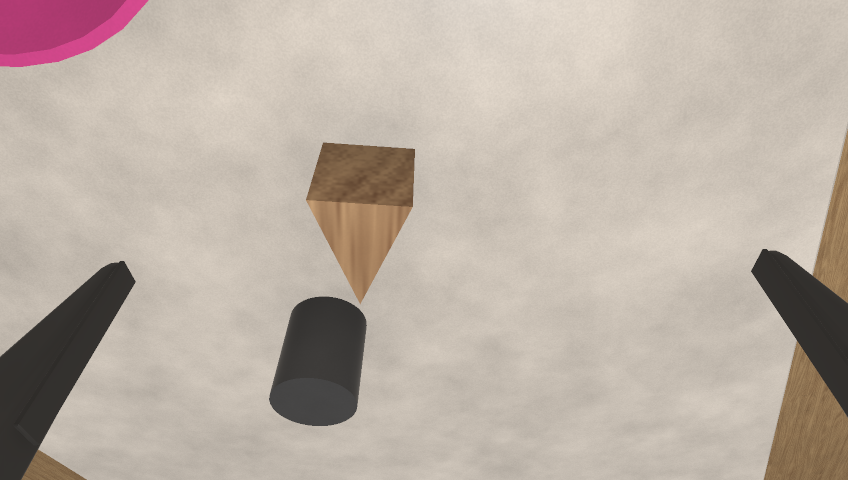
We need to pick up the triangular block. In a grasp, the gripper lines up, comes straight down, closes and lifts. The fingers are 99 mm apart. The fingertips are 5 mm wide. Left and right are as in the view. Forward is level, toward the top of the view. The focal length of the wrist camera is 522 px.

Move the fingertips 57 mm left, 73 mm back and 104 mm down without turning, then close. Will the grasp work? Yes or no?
Yes

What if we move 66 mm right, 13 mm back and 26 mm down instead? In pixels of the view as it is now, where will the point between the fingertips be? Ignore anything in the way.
(750, 226)

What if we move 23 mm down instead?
(436, 180)

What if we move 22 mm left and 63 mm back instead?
(341, 457)

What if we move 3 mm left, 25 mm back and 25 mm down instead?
(423, 267)
